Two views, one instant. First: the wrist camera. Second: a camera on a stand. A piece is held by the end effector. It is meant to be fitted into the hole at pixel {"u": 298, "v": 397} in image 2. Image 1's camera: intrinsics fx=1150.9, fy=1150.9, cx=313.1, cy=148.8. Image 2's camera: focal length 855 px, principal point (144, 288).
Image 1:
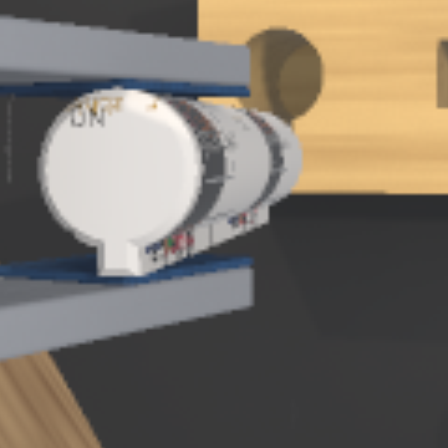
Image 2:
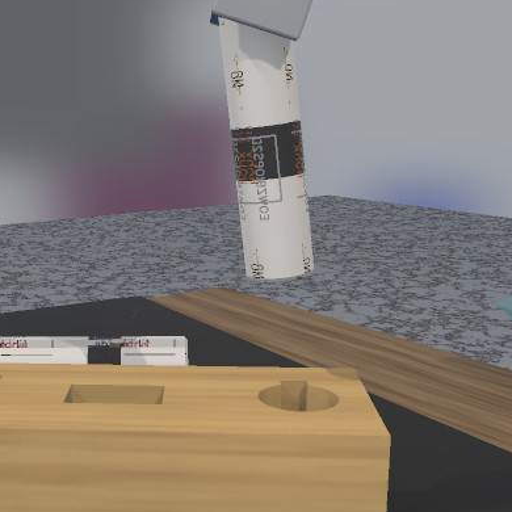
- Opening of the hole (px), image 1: (277, 75)
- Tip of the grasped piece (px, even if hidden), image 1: (256, 159)
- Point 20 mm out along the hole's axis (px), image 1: (251, 70)
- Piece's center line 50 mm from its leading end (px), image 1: (203, 163)
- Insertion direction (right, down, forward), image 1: [0.24, -0.01, 0.97]
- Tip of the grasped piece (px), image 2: (280, 275)
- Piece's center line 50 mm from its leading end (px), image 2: (262, 95)
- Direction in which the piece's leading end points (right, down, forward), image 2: [0.13, 0.97, 0.21]
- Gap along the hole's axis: 29.8 mm
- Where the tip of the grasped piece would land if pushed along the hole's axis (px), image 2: (277, 375)
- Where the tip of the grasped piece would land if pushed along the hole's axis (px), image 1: (294, 157)

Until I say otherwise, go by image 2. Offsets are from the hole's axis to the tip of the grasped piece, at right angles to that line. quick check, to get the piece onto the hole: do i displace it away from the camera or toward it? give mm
toward the camera, 17.9 mm

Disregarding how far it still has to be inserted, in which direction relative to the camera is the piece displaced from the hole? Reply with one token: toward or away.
away

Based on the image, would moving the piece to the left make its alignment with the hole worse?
Yes

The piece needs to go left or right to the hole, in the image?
Right

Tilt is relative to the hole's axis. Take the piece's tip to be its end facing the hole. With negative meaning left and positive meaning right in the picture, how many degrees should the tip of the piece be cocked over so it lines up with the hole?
-7°

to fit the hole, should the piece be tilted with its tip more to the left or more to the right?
left

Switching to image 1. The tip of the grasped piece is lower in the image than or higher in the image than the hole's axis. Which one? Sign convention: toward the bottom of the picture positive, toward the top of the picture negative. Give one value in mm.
+18.0

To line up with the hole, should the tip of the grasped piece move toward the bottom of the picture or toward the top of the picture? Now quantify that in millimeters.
Up, 18.0 mm
